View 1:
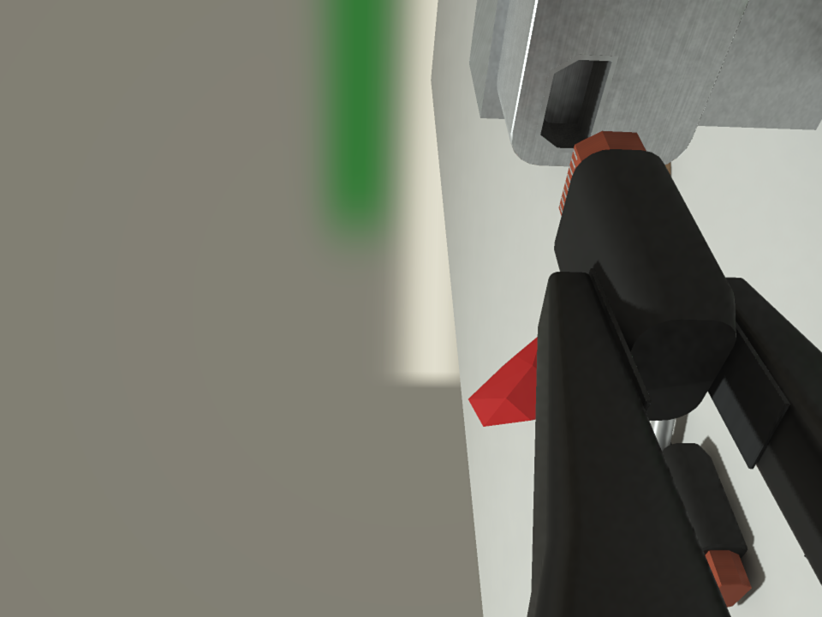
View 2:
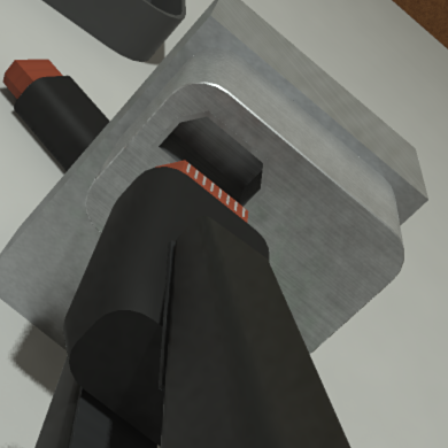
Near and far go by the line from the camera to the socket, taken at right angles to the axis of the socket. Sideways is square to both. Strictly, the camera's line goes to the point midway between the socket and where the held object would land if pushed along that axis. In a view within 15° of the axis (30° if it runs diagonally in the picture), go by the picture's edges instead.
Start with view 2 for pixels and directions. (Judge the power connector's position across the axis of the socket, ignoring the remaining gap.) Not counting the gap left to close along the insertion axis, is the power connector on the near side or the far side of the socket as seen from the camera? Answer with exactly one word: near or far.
near
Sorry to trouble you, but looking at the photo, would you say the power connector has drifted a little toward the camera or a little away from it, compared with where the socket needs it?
toward
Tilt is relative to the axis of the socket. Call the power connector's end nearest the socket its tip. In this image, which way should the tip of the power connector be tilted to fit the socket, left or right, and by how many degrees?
Right, 2 degrees
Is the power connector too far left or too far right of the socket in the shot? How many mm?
Left, 1.0 mm
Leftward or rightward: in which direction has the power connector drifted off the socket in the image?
Leftward
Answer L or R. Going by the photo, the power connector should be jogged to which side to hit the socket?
R
